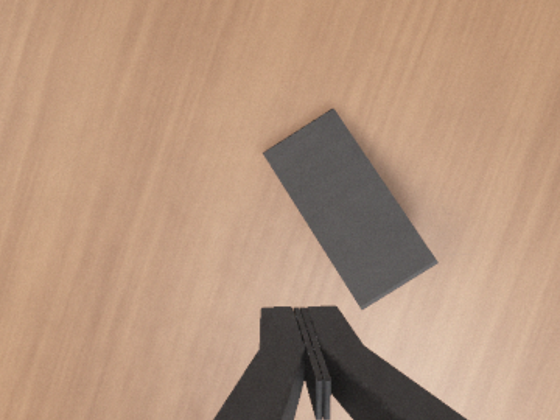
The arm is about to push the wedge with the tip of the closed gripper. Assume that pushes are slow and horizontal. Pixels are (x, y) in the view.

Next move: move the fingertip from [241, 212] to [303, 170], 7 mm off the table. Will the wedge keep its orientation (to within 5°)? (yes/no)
no
